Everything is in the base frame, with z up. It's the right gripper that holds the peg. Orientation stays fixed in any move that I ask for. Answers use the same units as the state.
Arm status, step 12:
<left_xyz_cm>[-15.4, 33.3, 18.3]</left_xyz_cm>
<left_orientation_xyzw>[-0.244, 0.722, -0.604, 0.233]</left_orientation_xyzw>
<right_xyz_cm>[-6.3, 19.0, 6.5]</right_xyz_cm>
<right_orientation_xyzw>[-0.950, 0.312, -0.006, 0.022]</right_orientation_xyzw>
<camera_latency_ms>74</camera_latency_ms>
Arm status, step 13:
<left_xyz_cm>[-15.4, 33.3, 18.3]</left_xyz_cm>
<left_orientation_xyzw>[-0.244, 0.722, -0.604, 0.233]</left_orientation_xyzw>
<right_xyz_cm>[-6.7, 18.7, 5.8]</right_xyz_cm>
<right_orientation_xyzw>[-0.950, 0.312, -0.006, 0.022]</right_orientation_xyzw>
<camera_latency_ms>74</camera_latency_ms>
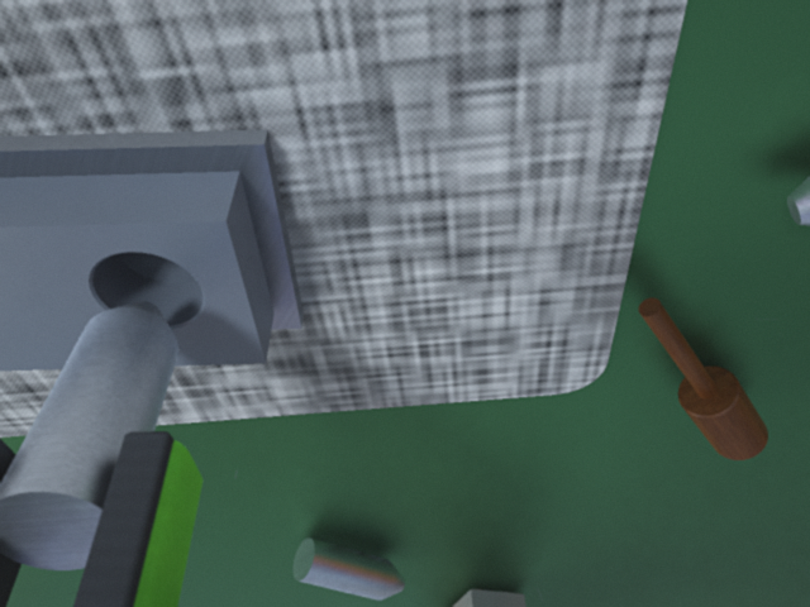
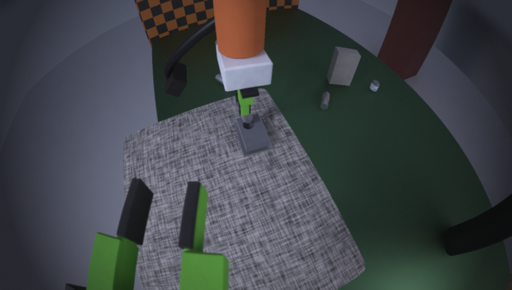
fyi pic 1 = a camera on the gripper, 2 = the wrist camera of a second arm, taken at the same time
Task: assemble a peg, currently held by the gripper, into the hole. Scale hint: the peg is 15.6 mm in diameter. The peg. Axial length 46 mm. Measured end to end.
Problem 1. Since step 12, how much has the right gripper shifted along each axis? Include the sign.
[-0.4, -0.3, -0.7]
